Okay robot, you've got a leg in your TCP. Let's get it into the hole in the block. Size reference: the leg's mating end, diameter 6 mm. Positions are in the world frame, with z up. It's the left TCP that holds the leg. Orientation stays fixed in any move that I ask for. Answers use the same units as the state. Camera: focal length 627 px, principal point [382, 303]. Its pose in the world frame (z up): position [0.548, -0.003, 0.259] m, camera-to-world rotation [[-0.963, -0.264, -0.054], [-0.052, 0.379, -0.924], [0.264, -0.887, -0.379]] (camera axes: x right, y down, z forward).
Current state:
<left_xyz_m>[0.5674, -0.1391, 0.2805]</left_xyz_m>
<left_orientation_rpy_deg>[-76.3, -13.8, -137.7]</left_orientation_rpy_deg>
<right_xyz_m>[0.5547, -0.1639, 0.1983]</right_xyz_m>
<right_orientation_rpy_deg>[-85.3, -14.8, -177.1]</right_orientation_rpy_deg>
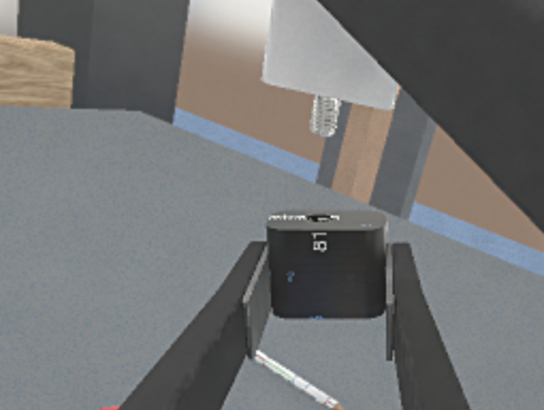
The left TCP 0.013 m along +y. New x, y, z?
[0.5674, -0.1261, 0.2805]
